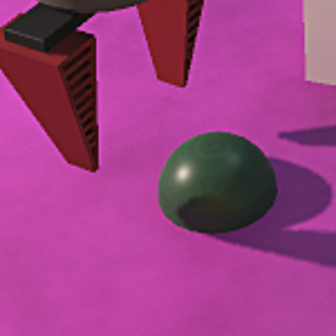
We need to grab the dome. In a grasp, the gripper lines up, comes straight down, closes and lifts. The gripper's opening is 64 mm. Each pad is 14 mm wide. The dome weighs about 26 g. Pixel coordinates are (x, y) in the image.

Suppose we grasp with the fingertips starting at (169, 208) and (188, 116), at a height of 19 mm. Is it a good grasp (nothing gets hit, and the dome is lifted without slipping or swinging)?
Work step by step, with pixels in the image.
Way in: clear.
The fingers overlap it by 7 mm from their tips.
They meet a corner or a slope.
That's too steep for friction to hold.
Answer: No
